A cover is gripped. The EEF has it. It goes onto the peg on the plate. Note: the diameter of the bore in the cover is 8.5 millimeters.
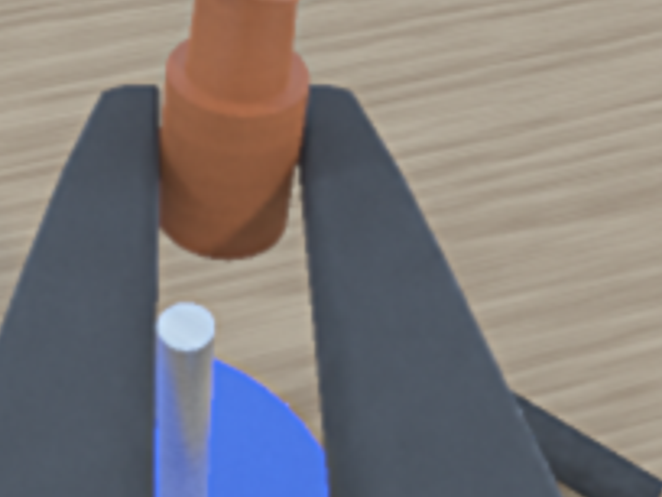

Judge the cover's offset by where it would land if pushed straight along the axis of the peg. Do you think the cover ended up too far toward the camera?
Yes
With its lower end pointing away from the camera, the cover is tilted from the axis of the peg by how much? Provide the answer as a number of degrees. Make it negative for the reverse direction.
-4
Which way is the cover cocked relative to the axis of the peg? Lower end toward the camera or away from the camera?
Toward
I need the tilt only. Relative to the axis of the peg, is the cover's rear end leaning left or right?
Right
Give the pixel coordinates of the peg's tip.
(186,326)
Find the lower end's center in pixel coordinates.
(221,214)
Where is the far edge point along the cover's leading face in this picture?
(221,170)
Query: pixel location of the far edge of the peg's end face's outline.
(187,303)
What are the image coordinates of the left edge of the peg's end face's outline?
(158,325)
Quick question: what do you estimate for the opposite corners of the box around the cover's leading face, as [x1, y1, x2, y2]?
[155, 170, 286, 262]
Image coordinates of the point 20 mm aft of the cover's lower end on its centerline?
(236,83)
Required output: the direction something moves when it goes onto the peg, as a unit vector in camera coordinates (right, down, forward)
[-0.01, 0.79, 0.61]
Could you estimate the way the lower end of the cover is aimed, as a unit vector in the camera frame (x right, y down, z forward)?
[-0.07, 0.83, 0.55]
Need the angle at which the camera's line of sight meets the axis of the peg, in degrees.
38
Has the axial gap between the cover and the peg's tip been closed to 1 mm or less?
No
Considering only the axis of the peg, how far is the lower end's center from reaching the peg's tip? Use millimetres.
26.7 mm
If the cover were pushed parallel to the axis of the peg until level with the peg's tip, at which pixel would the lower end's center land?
(215,350)
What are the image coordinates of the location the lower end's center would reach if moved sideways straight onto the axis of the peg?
(189,190)
